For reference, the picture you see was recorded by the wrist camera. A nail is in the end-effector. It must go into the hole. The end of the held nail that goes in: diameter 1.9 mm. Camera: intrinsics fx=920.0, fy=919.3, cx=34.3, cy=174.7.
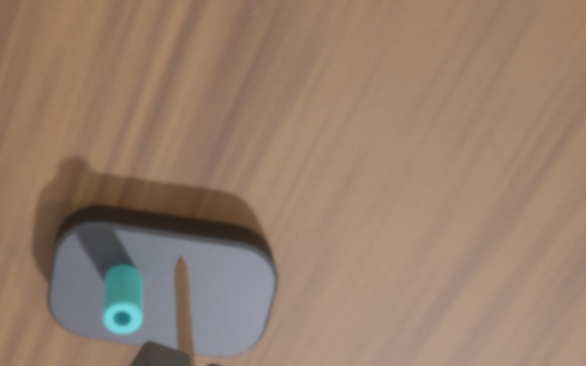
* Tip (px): [180, 256]
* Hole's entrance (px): [122, 318]
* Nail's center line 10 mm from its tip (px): [183, 308]
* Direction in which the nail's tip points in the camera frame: [0.10, -0.55, 0.83]
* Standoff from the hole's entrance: 19.3 mm
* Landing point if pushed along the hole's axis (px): [175, 186]
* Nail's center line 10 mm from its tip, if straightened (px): [183, 300]
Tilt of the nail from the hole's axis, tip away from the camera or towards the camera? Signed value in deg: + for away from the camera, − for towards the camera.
-7
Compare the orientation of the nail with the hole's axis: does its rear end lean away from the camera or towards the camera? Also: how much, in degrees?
7° away
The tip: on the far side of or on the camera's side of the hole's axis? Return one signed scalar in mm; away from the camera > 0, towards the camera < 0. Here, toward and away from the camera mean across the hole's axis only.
-23.7
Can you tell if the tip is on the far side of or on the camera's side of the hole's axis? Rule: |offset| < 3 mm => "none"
Camera's side
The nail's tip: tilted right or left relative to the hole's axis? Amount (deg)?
0°
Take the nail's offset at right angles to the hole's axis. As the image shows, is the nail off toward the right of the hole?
Yes
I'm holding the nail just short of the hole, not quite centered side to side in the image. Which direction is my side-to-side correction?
Leftward.
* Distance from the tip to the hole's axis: 25.1 mm
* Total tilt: 7°
